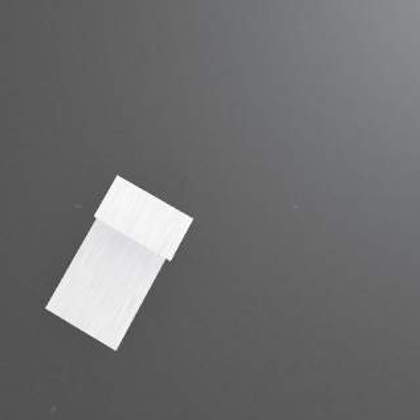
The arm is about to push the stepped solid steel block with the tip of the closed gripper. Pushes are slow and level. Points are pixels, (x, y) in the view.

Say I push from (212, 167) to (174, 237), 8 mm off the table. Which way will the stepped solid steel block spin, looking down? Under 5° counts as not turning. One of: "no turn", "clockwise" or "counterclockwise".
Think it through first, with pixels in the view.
In the view, it goes mostly down.
The center of mass is at (128, 243).
The push's line passes right of the center of mass.
Pushing down, right of the center of mass, turns it clockwise.
Answer: clockwise
